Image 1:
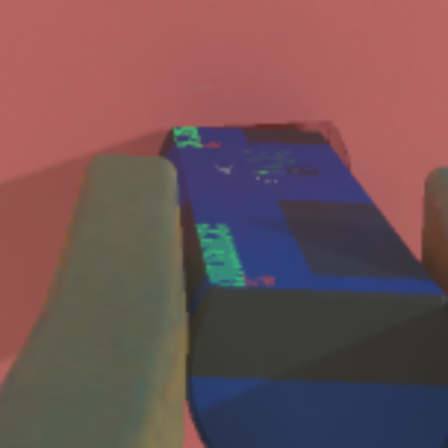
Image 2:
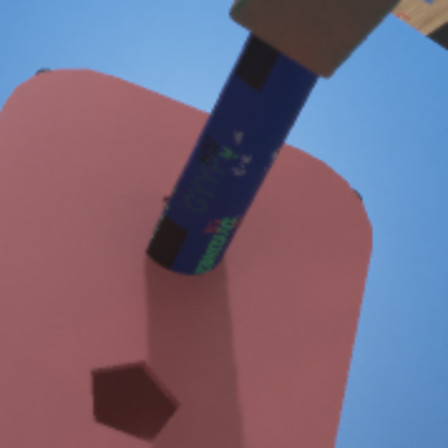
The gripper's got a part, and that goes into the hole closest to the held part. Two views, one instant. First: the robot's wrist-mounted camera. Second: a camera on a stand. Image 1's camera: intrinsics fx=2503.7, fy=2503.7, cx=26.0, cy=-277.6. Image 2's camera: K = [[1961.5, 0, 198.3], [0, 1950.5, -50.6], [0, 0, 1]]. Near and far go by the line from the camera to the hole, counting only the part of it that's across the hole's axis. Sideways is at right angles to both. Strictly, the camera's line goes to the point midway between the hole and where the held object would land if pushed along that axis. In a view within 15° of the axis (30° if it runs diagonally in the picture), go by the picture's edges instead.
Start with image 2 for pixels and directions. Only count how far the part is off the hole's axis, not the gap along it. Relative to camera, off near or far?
Near
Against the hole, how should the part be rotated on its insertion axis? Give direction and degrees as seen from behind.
Anticlockwise 4.6°
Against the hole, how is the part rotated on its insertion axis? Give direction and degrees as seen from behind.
Clockwise 4.6°
